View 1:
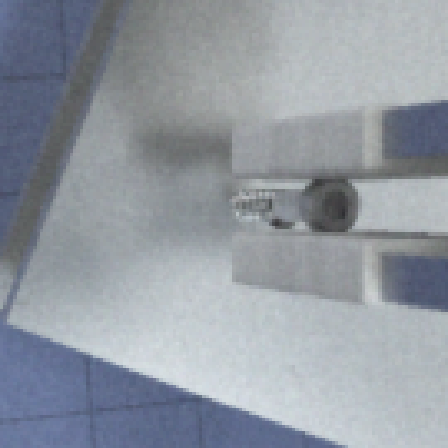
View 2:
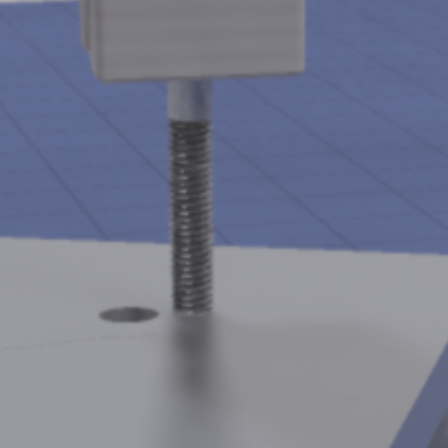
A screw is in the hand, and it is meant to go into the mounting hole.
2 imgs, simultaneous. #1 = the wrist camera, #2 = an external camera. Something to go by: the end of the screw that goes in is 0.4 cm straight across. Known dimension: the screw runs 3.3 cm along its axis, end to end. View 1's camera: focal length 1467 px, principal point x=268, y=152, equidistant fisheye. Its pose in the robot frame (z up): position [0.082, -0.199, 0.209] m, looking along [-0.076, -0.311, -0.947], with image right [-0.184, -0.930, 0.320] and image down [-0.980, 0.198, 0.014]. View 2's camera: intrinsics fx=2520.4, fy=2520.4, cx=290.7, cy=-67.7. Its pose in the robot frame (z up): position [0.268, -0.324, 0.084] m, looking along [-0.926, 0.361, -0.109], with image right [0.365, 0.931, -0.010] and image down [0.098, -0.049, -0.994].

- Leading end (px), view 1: x=243, y=205
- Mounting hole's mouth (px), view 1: x=283, y=209
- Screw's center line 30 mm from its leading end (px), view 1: x=326, y=205
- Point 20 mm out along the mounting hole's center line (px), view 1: x=338, y=217
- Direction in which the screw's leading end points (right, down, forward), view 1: [-0.32, 0.03, 0.95]
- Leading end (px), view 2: x=192, y=310
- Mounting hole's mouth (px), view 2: x=128, y=314
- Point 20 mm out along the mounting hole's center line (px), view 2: x=124, y=91
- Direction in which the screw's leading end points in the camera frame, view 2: [0.01, 0.99, 0.16]
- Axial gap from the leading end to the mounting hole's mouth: 0 mm
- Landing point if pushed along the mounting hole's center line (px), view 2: x=192, y=313
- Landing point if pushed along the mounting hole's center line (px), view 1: x=242, y=205
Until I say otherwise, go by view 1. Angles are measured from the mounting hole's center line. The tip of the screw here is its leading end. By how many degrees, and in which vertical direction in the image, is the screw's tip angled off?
3° down
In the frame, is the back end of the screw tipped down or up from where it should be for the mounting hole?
up
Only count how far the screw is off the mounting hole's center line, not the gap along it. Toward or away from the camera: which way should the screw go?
Away from the camera
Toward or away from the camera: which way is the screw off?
Toward the camera
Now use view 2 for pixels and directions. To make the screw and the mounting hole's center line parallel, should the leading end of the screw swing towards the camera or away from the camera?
Towards
